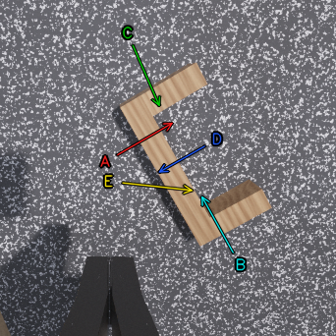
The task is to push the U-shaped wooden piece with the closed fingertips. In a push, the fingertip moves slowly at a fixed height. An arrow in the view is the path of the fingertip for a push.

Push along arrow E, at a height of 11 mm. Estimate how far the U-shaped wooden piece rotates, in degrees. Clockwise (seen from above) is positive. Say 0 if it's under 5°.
-20
